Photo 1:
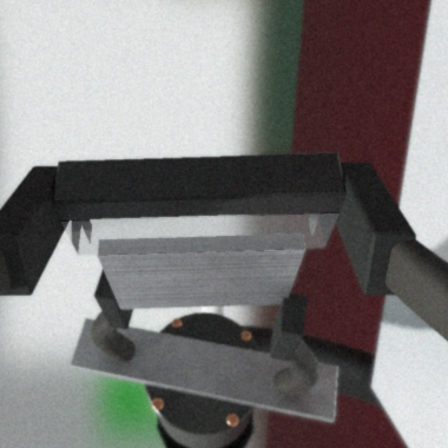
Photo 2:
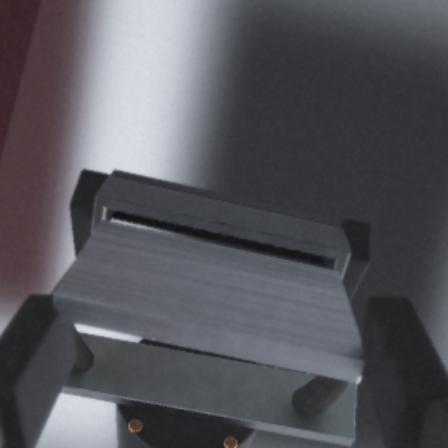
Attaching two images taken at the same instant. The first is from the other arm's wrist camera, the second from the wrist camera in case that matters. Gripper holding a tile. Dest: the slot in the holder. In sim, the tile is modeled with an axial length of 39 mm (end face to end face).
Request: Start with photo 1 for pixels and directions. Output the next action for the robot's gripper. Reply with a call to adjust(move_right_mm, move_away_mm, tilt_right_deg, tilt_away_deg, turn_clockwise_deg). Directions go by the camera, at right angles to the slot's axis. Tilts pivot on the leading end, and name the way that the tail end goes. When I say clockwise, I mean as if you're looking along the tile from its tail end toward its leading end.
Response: adjust(0.0, -0.2, 0, 0, 0)

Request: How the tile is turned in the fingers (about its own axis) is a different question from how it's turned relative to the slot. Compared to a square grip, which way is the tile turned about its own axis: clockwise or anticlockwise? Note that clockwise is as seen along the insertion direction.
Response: Clockwise
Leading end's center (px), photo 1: (201, 244)
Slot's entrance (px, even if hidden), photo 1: (200, 232)
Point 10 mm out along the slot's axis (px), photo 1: (201, 251)
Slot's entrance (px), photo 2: (220, 246)
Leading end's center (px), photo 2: (219, 255)
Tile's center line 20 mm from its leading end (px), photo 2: (215, 293)
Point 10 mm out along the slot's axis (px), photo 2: (218, 262)
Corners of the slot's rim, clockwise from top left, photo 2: (105, 209), (336, 260), (329, 281), (102, 231)
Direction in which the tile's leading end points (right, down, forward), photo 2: [0.05, -0.51, 0.86]
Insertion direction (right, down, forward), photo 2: [0.05, -0.51, 0.86]
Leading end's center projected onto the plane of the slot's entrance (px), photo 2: (220, 245)
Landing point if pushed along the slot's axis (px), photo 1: (200, 232)
